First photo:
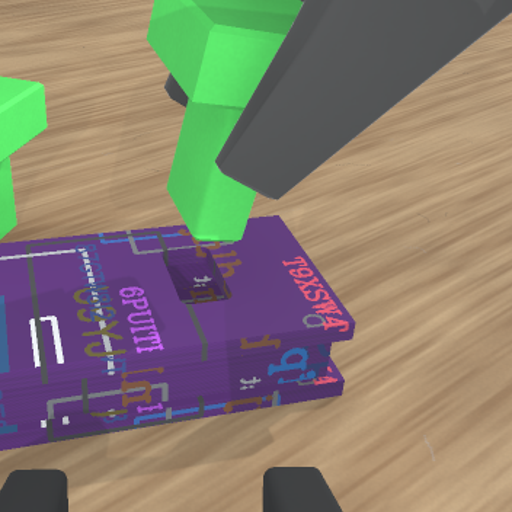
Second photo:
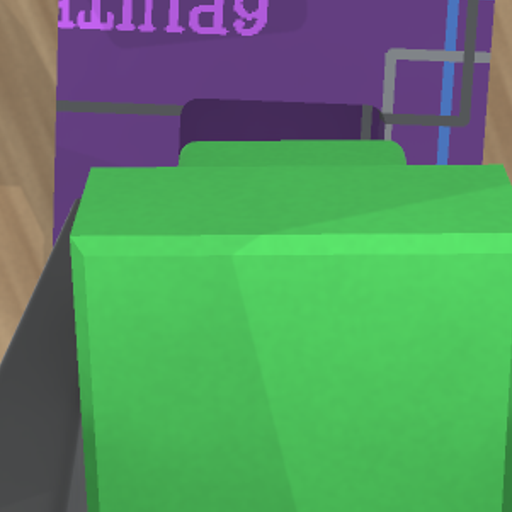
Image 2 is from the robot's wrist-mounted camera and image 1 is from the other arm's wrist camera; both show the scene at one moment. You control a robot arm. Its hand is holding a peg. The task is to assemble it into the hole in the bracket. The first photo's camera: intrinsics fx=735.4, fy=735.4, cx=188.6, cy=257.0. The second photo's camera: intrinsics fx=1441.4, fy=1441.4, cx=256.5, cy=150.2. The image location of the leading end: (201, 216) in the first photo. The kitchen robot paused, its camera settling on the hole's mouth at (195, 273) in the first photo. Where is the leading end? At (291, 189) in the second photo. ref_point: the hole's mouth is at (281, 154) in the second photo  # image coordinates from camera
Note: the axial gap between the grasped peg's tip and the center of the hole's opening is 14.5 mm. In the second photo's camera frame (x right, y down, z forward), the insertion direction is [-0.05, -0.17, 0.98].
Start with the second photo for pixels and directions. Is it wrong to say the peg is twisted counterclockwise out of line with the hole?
No
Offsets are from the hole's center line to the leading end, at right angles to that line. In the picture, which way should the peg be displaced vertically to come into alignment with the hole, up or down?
Up
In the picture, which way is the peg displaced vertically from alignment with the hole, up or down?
Down
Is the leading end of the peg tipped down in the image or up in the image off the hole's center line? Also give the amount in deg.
11° up
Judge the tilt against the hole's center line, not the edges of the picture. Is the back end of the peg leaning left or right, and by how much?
Left, 4°
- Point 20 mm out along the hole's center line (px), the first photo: (198, 193)
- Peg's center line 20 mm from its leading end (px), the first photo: (225, 130)
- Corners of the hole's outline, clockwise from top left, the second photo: (181, 97), (386, 105), (379, 210), (176, 203)
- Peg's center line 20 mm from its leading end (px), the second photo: (294, 282)
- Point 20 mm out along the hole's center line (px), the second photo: (296, 192)
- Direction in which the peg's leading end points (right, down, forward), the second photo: [0.01, -0.36, 0.93]
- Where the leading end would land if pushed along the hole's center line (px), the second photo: (281, 162)
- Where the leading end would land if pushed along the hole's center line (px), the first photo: (198, 273)
